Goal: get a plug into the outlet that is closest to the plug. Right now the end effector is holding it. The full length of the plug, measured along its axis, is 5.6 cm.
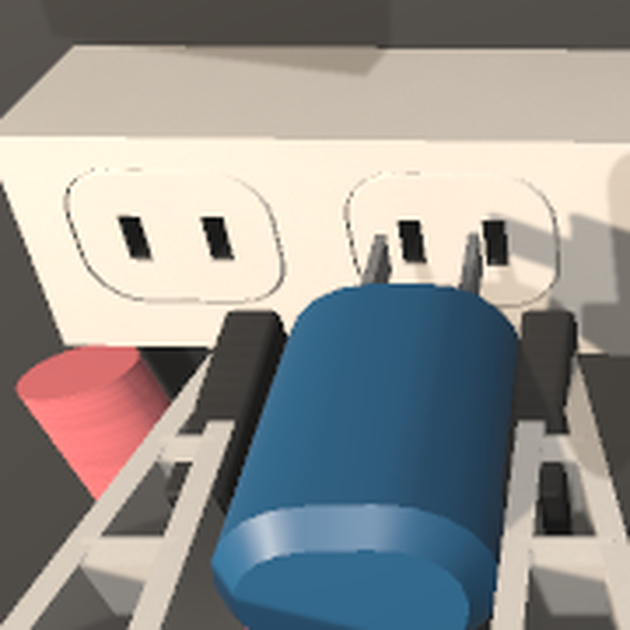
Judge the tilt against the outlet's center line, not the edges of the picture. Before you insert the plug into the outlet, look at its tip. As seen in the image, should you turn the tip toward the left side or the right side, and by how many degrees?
The right side, 4 degrees

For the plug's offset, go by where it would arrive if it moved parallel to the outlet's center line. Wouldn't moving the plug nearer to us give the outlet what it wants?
No

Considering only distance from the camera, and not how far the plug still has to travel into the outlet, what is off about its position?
It is too close to the camera

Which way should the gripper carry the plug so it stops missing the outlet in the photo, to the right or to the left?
It should carry it to the right.
